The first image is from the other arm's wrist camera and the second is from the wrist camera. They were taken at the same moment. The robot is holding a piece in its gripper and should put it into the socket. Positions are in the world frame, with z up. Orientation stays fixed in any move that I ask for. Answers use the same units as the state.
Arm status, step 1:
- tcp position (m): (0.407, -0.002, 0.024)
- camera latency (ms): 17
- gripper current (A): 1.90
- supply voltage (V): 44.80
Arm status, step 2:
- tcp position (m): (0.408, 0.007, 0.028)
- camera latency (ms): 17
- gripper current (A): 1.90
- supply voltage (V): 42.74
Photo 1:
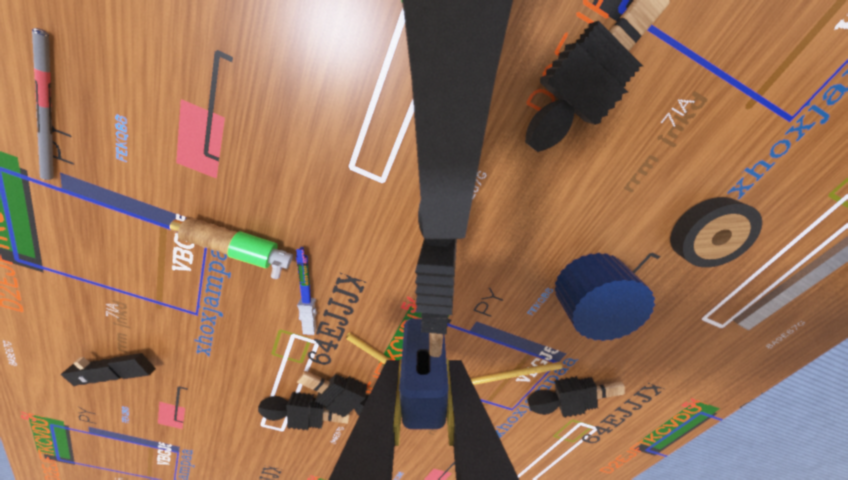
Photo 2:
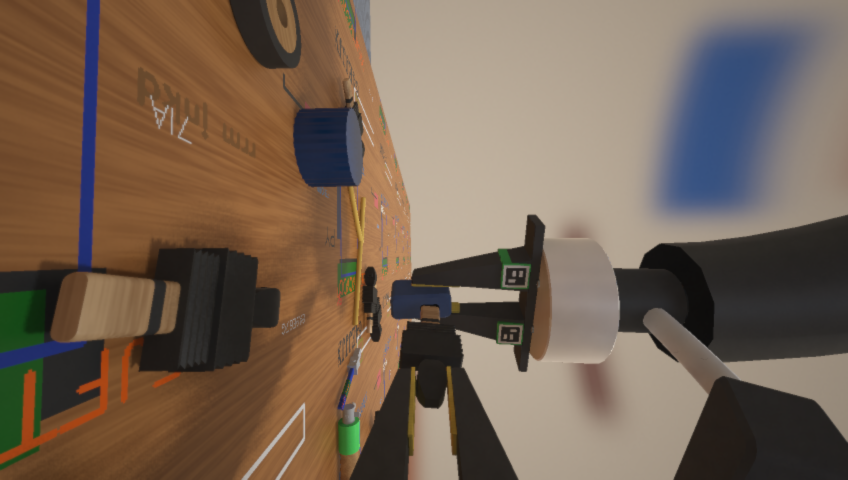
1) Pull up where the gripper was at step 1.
(0.407, -0.002, 0.024)
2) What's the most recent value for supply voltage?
42.74 V
